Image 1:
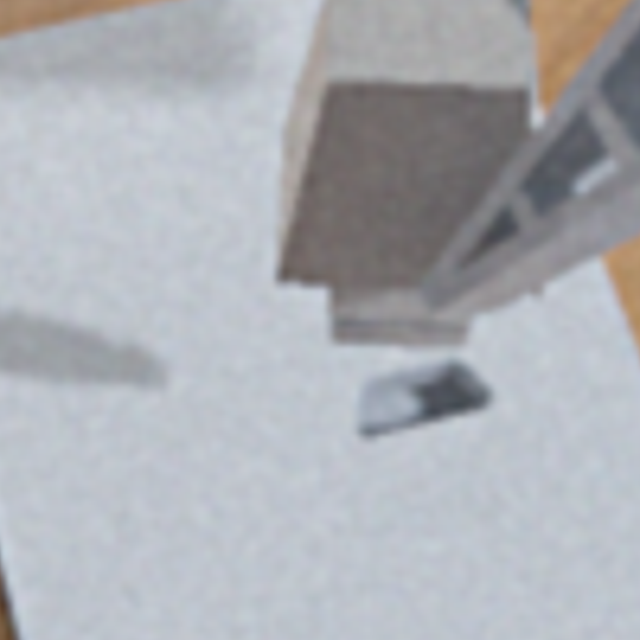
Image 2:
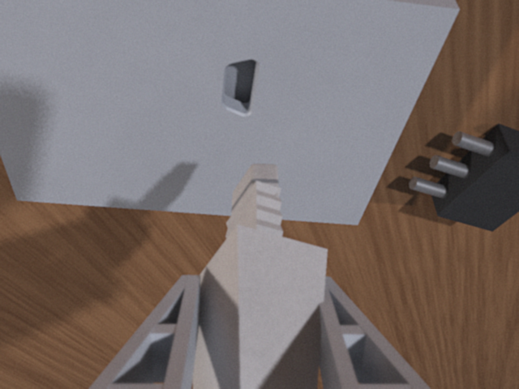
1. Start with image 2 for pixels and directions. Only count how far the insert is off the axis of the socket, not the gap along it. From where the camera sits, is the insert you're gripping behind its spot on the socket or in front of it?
Behind
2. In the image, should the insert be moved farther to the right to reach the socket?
No
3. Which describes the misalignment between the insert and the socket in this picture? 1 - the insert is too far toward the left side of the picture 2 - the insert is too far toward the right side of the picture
2
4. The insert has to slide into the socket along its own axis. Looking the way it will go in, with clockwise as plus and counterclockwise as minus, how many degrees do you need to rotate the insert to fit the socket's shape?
-18°
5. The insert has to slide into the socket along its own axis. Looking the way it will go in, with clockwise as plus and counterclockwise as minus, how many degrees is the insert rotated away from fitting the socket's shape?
+18°
